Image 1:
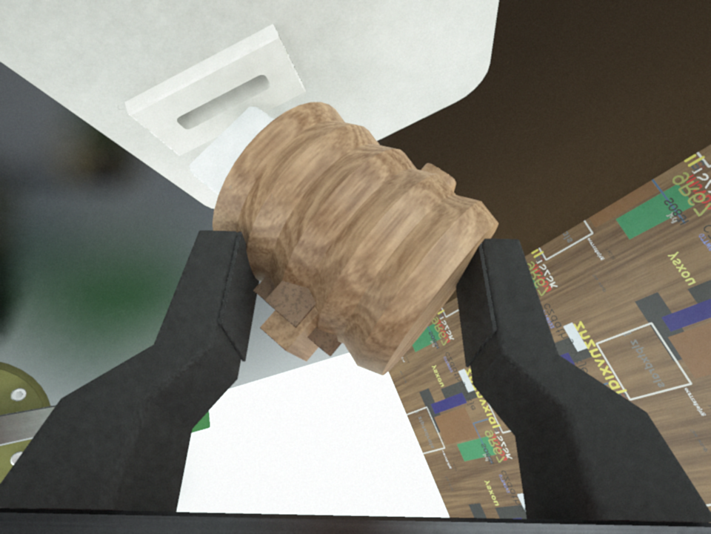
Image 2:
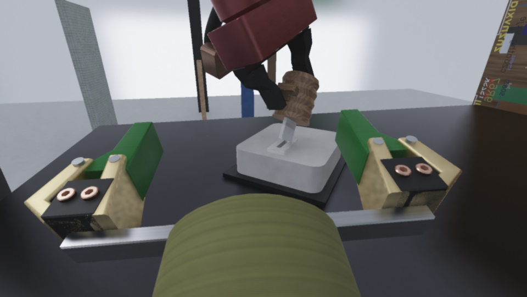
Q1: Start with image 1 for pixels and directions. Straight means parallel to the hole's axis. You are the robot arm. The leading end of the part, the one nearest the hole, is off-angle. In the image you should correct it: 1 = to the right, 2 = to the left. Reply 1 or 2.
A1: 1
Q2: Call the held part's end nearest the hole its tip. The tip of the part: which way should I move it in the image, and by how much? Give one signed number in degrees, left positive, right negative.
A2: -27°
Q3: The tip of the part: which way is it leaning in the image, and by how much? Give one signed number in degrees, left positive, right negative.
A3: 27°
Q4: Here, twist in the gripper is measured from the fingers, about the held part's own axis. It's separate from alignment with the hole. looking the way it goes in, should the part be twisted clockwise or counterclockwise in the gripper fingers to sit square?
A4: clockwise
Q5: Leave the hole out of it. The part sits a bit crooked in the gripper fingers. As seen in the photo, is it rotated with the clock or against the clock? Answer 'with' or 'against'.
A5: against
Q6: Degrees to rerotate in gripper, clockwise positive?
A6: +10°
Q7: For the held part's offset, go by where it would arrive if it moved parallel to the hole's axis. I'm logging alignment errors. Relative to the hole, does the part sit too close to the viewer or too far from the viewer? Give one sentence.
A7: It sits too far from the viewer.
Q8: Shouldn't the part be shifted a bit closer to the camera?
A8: Yes
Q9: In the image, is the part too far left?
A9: Yes
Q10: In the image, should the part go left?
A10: No
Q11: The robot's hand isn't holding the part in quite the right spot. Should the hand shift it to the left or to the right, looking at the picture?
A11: It should shift it to the right.
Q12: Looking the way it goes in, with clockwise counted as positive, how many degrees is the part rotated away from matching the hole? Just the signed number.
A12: +8
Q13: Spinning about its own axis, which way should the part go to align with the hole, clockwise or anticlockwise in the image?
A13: It should go anticlockwise.
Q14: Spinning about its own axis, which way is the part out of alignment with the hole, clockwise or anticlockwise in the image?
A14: It's out clockwise.
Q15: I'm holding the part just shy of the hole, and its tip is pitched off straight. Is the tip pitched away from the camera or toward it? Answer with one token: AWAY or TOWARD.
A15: AWAY
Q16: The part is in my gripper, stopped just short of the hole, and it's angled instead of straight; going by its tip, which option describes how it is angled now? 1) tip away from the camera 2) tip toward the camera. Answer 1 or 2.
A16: 1
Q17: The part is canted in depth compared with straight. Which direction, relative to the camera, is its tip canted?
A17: Away from the camera
